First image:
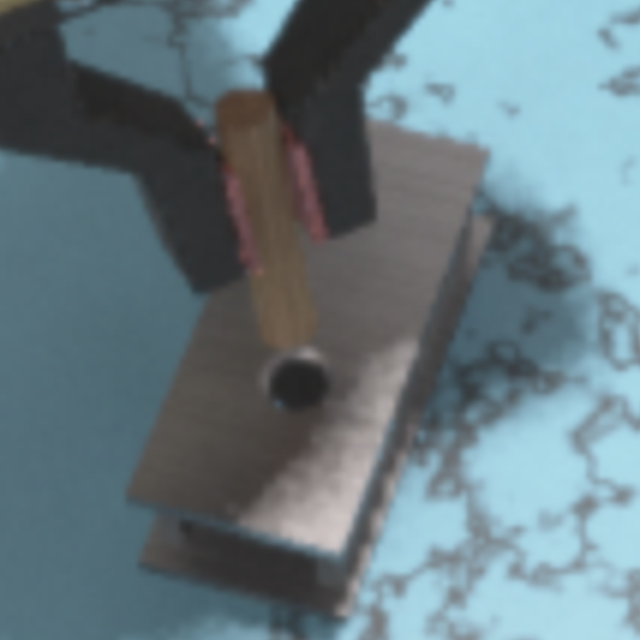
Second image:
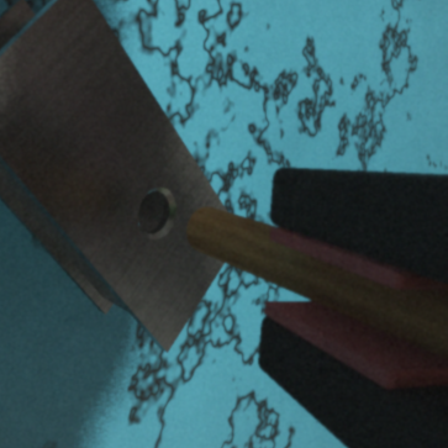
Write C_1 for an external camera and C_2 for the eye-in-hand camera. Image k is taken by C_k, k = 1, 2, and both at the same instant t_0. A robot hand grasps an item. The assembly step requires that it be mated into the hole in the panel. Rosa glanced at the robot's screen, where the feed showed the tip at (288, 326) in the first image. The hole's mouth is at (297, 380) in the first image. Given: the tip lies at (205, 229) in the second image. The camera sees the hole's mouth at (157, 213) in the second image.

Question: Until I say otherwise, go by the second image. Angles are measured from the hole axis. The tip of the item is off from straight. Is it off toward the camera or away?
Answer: away

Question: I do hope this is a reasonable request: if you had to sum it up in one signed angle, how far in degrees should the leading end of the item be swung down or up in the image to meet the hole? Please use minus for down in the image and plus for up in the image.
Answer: -3°

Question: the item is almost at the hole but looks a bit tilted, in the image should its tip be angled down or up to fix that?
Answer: its tip should be angled down.

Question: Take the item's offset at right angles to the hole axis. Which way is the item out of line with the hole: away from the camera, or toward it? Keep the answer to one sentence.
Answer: It is out of line toward the camera.

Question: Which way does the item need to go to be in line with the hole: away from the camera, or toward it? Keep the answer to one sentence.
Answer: It needs to go away from the camera.
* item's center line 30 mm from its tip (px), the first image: (254, 161)
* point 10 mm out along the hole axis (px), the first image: (292, 337)
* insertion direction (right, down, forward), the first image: [0.02, 0.61, 0.79]
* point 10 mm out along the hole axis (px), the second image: (205, 227)
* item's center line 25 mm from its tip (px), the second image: (378, 292)
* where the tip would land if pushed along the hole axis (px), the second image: (152, 213)
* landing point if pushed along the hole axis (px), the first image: (294, 372)
